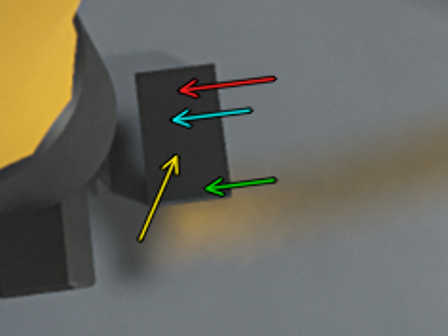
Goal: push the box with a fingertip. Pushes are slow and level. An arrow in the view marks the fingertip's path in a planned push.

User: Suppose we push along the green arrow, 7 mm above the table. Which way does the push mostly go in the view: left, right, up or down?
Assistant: left

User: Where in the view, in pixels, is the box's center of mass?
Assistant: (183, 136)

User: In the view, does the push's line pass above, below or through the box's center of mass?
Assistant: Below it

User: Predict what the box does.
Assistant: It slides, and turns clockwise by about 25° (seen from above).
